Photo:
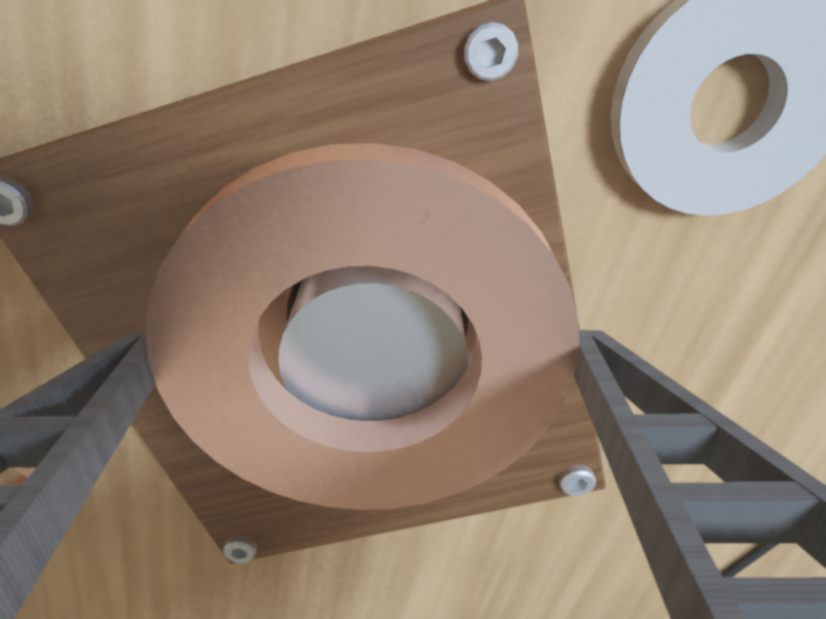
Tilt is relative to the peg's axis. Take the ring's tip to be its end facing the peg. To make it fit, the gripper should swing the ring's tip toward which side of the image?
Right

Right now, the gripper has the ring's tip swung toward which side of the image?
Left

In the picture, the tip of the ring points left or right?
left

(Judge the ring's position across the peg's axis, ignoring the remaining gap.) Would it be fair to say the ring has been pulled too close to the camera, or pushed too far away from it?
pulled

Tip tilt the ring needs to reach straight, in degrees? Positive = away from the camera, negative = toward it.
+2°

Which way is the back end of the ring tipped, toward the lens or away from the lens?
Away from the lens

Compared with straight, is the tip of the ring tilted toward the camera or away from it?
The tip is tilted 2° toward the camera.

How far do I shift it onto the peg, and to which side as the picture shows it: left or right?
1 mm to the right
